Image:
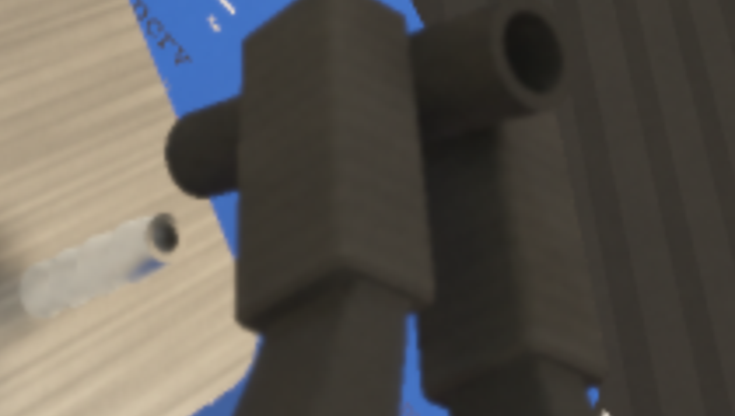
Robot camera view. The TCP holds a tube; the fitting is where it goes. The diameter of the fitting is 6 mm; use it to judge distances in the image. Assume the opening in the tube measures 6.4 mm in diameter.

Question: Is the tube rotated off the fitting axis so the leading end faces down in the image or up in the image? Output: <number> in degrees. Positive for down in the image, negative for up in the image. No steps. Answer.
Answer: -5
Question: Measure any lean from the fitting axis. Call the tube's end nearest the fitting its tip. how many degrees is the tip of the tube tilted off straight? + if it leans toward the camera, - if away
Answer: -3°
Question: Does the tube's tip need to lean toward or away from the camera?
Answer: It needs to lean toward the camera.
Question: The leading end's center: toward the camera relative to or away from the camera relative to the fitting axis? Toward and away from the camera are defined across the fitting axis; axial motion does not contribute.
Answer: Away
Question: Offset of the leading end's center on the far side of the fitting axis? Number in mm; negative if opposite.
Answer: +7
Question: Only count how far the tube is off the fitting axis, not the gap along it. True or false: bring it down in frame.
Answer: True
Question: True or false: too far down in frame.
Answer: False
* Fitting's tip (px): x=165, y=237
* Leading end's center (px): x=199, y=154
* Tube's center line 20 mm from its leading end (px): x=310, y=120
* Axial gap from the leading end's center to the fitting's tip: 1 mm
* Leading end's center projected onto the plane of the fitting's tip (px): x=194, y=157
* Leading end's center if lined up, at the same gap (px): x=171, y=235
